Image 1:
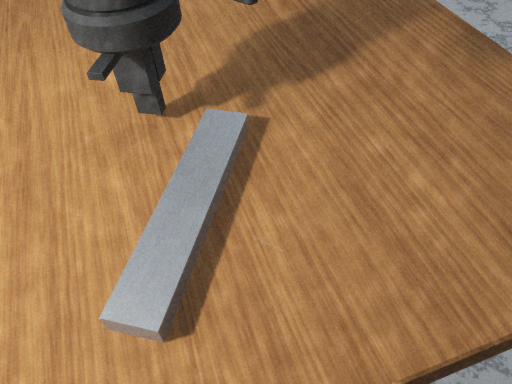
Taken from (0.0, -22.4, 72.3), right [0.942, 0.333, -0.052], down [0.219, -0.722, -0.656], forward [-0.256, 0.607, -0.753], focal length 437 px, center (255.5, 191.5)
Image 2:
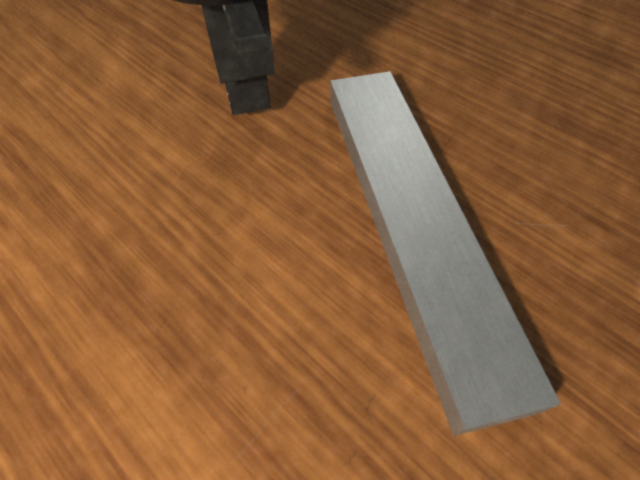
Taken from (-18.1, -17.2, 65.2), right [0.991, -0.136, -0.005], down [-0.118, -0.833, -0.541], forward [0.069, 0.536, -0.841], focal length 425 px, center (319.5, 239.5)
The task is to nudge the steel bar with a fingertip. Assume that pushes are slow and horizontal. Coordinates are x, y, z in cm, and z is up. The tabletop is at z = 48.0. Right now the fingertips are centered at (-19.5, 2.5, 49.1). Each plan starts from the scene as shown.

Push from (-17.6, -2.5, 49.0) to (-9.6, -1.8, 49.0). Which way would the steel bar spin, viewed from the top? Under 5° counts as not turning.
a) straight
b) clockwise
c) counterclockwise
b

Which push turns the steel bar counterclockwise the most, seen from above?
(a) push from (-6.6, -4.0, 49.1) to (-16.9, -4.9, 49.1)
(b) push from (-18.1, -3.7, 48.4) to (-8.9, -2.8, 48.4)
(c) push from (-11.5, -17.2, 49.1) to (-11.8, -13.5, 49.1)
(a)

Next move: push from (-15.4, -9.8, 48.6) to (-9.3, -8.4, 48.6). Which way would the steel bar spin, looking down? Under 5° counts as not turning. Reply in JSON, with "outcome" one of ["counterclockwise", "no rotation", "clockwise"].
{"outcome": "counterclockwise"}

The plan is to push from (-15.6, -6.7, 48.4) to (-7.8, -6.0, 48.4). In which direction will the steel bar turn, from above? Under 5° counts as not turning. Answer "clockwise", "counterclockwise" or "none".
counterclockwise

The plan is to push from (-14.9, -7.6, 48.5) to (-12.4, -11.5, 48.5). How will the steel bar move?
It slides, and turns counterclockwise by about 10° (seen from above).

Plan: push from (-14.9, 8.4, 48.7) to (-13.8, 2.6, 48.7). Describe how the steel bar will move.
It slides along with almost no turn.

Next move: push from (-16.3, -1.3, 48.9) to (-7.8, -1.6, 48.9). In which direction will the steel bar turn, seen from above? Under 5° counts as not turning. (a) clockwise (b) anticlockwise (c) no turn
a

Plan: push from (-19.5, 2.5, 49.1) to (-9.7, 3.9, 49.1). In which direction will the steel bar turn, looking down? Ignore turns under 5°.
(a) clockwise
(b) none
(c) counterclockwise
a

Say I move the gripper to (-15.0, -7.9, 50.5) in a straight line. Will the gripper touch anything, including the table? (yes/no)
no

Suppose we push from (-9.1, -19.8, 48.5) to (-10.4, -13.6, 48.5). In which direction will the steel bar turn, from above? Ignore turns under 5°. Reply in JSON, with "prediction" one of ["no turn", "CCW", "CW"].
{"prediction": "no turn"}

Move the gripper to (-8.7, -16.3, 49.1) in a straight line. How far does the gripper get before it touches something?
About 9.0 cm

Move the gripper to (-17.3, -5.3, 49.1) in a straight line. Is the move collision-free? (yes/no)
yes
